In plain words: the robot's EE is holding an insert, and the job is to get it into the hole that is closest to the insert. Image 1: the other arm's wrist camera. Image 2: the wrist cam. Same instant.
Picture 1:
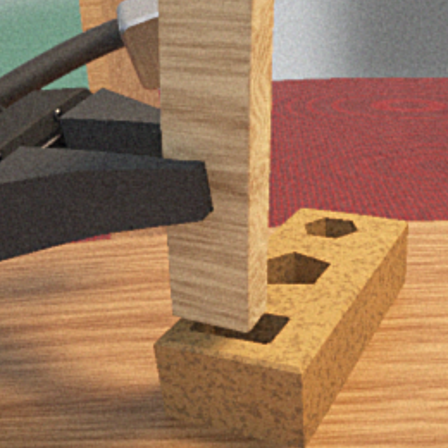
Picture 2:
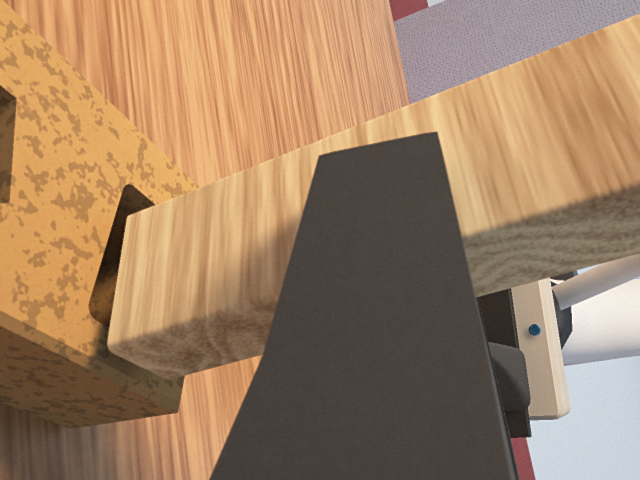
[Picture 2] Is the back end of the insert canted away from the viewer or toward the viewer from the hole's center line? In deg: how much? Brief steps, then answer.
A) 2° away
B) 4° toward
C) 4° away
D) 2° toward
Tip at (149, 296)
50 mm back along its center line: (404, 211)
If it were straight, that would be at (404, 230)
The difference has a component of 6.7 px away from the viewer
At about 1.8 px/mm, that's 6.7 / 1.8 = 3.7 mm
Its back end leans asin(3.7 / 50) = 4° that way, so its tip points toward the viewer
So: C

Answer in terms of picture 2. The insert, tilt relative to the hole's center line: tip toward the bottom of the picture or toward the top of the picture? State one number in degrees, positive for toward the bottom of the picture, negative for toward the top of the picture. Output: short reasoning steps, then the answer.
Tip at (149, 296)
50 mm back along its center line: (404, 211)
If it were straight, that would be at (404, 230)
The difference has a component of 17.6 px toward the top of the picture
At about 6.54 px/mm, that's 17.6 / 6.54 = 2.7 mm
Its back end leans asin(2.7 / 50) = 3° that way, so its tip points toward the bottom of the picture
So: +3

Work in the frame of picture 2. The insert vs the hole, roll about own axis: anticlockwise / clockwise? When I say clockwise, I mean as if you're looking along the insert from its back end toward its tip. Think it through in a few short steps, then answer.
Across its tip, its midline runs from (140, 366) to (156, 234)
Matched to the hole, that would run from (138, 365) to (159, 236)
So it's rolled about 3° anticlockwise
So: anticlockwise

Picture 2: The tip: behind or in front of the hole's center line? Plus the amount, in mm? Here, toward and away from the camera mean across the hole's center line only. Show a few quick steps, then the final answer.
Picture 2: tip at (149, 296), hole at (142, 266)
Picture 1: tip at (219, 311), hole at (239, 323)
Let g be the gap along the axis, d the offset away from picture 2's camera, and s the offset downward in picture 2
s ≈ 5.7 mm
In picture 2 it looks -0.3 mm out along the axis: 0.76 g + 0.65 d - 0.02 s = -0.3
In picture 1 it looks 4.7 mm out along the axis: 0.87 g - 0.49 d - 0.09 s = 4.7
Solving: g = 3.5 mm, d = -4.4 mm
So: 4.4 mm in front
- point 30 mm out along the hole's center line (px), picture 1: (232, 239)
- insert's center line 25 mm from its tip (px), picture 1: (217, 243)
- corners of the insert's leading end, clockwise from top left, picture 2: (127, 212), (183, 254), (171, 382), (106, 349)
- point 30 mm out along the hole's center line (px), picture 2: (274, 228)
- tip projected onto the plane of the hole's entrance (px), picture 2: (134, 299)
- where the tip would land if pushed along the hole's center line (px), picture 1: (220, 320)
